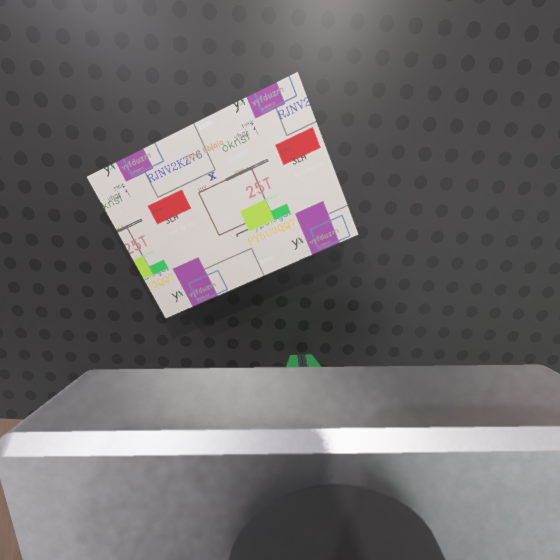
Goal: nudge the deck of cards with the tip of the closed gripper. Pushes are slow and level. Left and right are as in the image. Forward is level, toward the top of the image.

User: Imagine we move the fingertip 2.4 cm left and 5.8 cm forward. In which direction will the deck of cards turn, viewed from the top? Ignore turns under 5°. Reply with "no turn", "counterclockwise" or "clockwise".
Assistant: no turn
